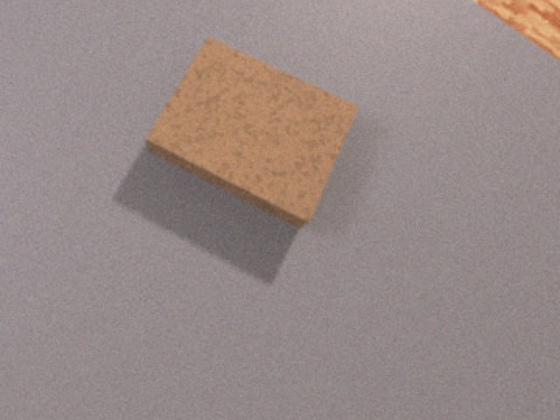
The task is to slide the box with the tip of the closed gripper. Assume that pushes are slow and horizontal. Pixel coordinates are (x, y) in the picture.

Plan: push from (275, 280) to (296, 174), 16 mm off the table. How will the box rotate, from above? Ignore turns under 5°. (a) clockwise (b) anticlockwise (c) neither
b
